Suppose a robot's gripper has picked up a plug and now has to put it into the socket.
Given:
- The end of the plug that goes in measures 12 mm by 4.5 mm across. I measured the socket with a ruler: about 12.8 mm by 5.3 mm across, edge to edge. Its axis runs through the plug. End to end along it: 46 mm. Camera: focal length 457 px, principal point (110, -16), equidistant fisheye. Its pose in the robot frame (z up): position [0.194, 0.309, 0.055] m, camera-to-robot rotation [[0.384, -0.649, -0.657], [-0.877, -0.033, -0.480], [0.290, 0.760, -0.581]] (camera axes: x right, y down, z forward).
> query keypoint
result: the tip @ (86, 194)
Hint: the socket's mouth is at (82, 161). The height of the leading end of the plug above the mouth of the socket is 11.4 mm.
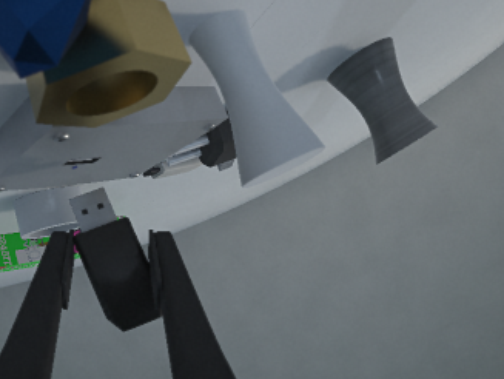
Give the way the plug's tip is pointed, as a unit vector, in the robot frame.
[0.01, 0.10, -0.99]
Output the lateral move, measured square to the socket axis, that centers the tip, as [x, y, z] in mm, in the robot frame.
[0.2, -1.9, 0.0]
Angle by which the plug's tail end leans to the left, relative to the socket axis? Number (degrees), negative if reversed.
-5
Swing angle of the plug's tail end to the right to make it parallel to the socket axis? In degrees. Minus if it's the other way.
-5
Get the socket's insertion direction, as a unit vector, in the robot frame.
[0.00, 0.00, -1.00]
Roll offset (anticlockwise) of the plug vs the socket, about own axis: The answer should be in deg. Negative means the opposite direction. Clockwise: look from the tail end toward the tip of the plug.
35
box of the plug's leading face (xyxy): [68, 186, 103, 201]
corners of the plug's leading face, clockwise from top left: (68, 199), (103, 186), (103, 188), (69, 201)
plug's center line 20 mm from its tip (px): (109, 249)
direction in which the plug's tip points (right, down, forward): [-0.38, -0.76, 0.53]
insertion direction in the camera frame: [-0.29, -0.76, 0.58]
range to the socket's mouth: 15.6 cm
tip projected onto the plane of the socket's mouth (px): (76, 162)
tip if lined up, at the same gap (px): (91, 192)
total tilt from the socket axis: 6°
